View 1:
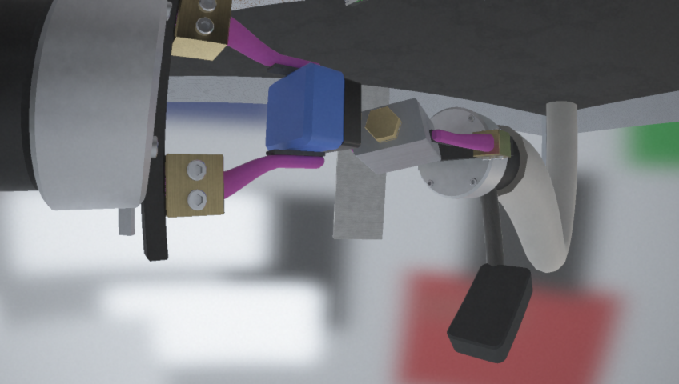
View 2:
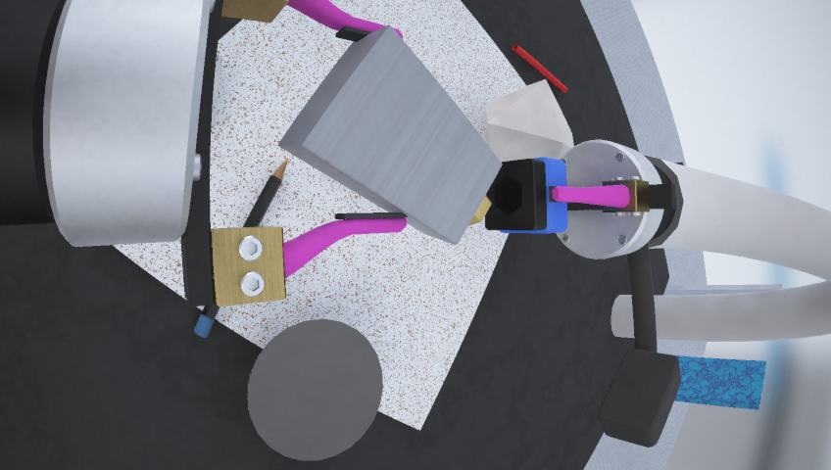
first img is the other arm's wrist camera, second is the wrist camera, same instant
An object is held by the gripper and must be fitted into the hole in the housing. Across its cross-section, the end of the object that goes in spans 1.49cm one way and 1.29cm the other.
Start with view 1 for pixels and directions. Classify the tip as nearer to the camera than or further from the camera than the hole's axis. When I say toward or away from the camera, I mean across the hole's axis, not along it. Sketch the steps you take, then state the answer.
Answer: View 1: tip at (381, 122), hole at (338, 119)
View 2: tip at (474, 210), hole at (508, 195)
Let g be the gap along the axis, d the offset away from view 1's camera, and s the offset downward in view 1
s ≈ -2.8 mm
In view 1 it looks 17.4 mm out along the axis: 0.79 g - 0.61 d - 0.01 s = 17.4
In view 2 it looks 5.6 mm across the axis (down is positive): -0.92 d - 0.39 s = 5.6
Solving: g = 18.2 mm, d = -4.9 mm
So: nearer
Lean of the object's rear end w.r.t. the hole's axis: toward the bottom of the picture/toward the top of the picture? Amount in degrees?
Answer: 10 deg down
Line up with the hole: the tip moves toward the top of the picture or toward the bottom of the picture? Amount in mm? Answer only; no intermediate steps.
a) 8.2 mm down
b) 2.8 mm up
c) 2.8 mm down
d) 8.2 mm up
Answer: c
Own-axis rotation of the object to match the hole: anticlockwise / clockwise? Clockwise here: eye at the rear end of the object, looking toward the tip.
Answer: anticlockwise
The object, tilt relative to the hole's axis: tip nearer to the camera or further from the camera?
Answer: nearer
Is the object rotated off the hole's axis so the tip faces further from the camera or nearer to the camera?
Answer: nearer
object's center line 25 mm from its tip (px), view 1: (392, 134)
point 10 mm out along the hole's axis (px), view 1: (357, 124)
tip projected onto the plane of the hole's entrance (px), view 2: (506, 210)
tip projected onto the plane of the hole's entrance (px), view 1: (347, 114)
